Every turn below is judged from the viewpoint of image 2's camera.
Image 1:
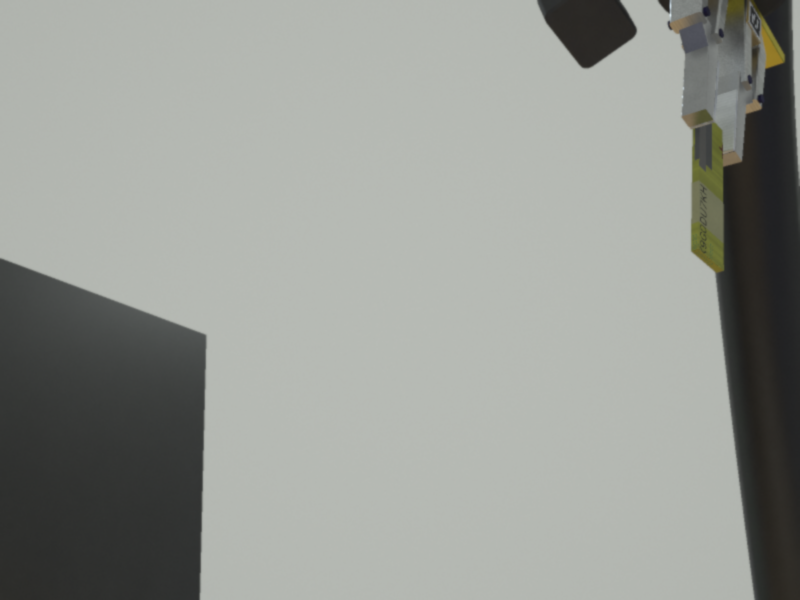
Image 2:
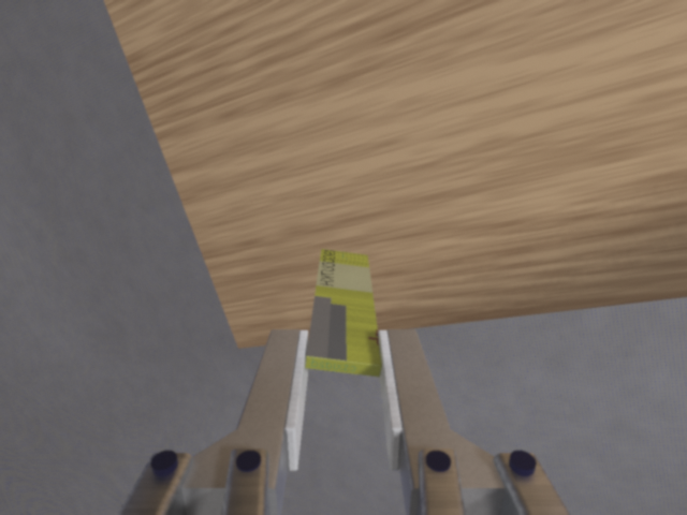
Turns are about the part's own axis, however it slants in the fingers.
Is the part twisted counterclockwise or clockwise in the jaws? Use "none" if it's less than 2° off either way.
clockwise
